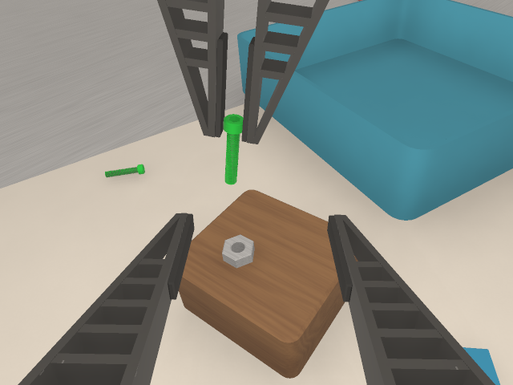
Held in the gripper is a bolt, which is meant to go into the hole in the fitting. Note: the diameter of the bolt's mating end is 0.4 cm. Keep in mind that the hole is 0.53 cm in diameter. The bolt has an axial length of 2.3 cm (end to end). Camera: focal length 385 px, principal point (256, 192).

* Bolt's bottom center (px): (230, 181)
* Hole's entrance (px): (237, 246)
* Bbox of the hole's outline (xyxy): [231, 241, 244, 251]
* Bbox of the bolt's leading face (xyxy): [224, 177, 236, 185]
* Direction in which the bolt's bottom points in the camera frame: [-0.09, 0.74, 0.67]
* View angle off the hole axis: 41°
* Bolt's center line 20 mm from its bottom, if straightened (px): (222, 128)
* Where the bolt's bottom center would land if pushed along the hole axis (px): (240, 248)

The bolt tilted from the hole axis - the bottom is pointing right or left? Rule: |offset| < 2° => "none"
Left

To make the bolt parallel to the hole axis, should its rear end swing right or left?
Left

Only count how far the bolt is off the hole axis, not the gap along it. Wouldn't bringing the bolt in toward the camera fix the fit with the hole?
No

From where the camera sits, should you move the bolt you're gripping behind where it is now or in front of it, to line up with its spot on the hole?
Behind
